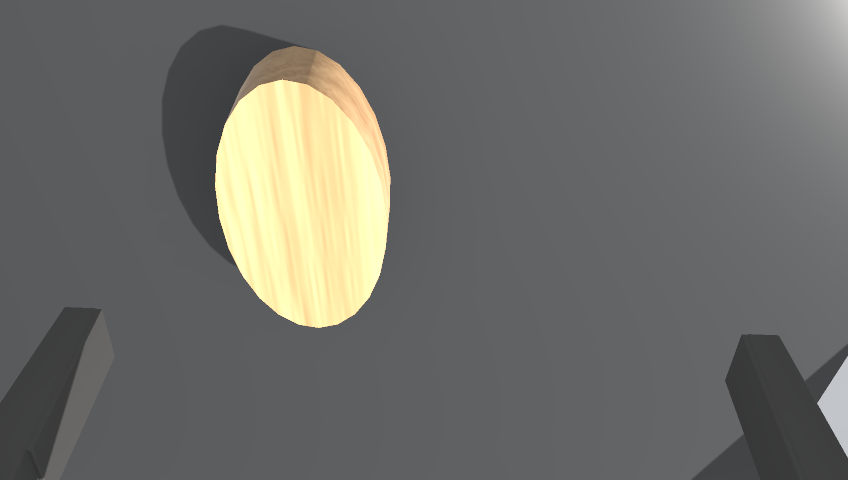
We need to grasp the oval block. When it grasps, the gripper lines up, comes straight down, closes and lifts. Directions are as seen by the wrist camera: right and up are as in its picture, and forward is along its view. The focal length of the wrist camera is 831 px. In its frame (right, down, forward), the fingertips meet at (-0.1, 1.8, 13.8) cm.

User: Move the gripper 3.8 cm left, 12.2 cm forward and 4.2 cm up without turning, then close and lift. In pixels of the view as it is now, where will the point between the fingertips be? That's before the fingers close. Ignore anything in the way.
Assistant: (301, 162)

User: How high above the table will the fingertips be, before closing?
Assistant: 0.8 cm

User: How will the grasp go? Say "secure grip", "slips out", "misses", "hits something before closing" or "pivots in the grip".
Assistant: secure grip
